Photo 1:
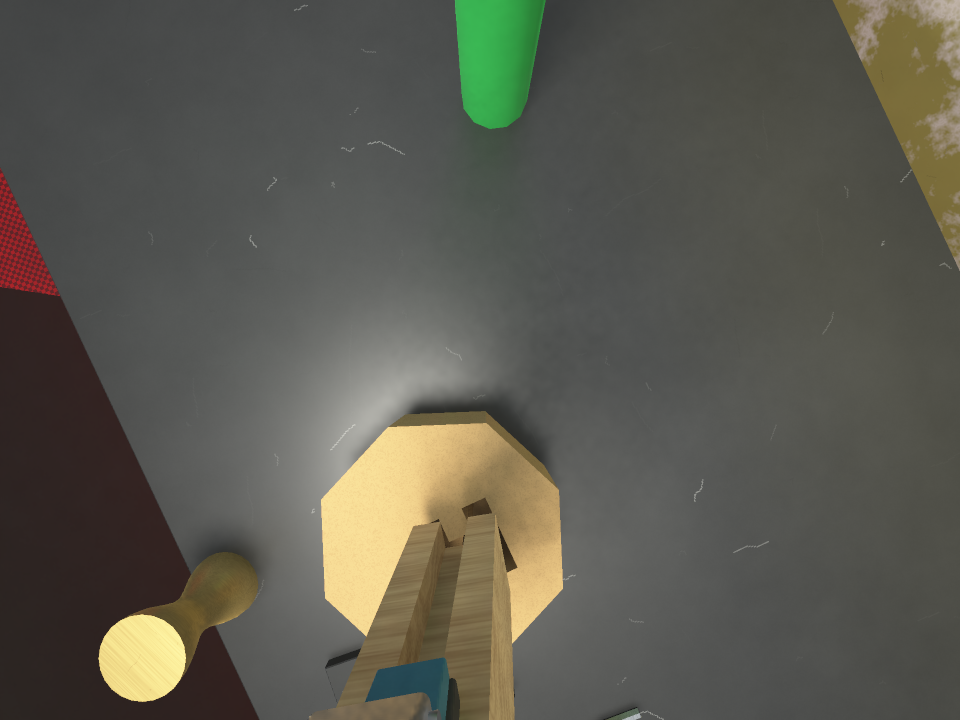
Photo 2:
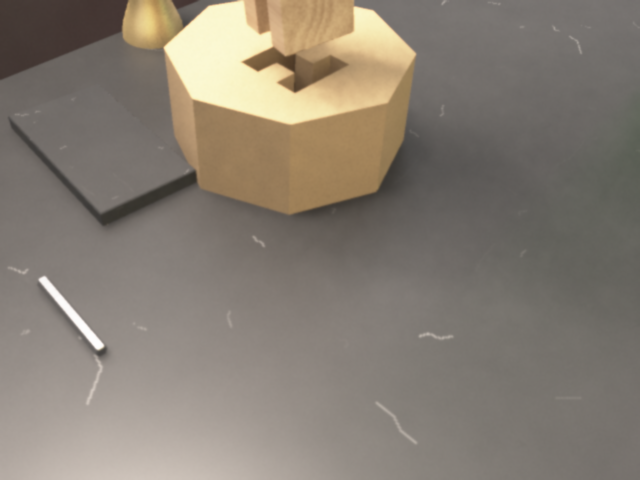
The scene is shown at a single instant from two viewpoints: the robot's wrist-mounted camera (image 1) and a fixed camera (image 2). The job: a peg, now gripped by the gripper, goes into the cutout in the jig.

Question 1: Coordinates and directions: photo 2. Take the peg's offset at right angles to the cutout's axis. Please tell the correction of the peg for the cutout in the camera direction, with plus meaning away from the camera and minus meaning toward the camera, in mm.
-2 mm

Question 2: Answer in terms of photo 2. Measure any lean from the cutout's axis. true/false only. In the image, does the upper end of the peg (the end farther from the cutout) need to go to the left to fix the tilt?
false

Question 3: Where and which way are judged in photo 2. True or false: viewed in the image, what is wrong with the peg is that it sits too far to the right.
True

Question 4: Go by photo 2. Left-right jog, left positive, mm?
2 mm

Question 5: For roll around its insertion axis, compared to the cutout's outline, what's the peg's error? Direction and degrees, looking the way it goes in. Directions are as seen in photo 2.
Clockwise 14°

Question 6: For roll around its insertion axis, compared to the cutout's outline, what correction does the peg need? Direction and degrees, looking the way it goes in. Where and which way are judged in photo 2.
Counterclockwise 14°
